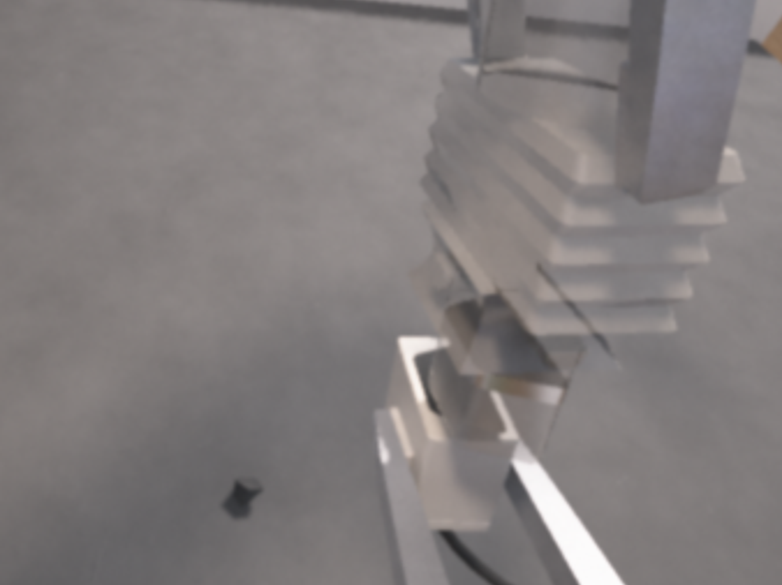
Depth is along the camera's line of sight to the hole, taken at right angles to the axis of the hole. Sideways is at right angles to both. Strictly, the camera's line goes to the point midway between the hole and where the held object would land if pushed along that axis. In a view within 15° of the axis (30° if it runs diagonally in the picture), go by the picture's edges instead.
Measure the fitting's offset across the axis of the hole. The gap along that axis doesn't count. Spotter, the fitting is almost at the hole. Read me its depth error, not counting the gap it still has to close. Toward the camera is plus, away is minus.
+11.5 mm
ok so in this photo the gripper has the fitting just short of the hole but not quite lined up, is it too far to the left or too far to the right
too far to the right
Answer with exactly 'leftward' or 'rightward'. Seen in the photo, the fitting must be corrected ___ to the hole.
leftward
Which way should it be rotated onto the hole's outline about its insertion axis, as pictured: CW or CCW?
CW
